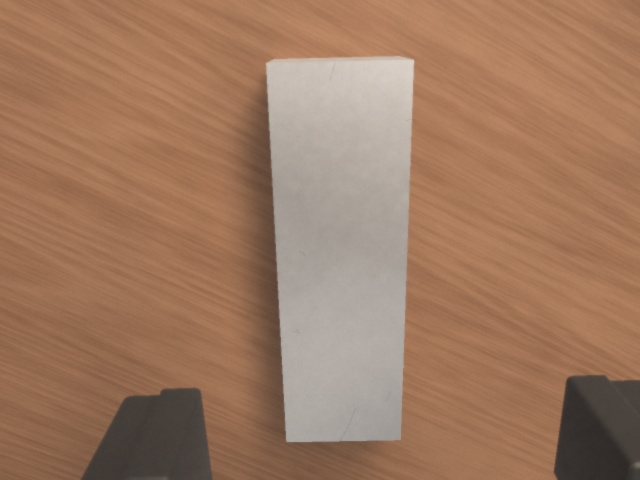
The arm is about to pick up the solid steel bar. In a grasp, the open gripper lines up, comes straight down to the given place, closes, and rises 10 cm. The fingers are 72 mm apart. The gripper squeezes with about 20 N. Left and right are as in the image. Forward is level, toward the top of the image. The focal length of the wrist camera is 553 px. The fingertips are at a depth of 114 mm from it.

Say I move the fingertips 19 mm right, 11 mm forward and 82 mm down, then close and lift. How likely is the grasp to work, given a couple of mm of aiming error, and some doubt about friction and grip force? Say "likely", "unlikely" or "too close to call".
unlikely

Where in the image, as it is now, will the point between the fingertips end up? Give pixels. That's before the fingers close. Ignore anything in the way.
(413, 242)

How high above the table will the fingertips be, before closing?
10 mm
